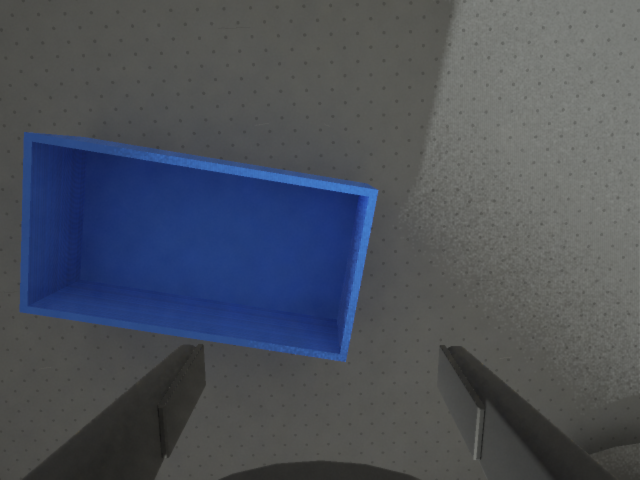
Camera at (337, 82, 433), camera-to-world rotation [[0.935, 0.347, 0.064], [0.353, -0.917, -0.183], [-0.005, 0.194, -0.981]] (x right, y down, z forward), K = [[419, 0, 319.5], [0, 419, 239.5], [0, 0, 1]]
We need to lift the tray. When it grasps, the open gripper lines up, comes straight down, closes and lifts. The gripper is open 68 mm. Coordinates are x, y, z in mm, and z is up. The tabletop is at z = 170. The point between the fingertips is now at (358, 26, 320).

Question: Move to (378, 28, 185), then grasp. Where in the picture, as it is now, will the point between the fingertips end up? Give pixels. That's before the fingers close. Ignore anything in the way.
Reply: (353, 266)

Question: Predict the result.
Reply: It's held firmly, and lifts cleanly.

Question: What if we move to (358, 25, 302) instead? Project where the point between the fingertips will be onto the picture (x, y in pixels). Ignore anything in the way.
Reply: (320, 342)

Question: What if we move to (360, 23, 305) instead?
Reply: (324, 354)

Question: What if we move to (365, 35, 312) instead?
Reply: (354, 337)

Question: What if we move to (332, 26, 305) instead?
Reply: (247, 316)

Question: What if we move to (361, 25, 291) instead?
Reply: (328, 332)
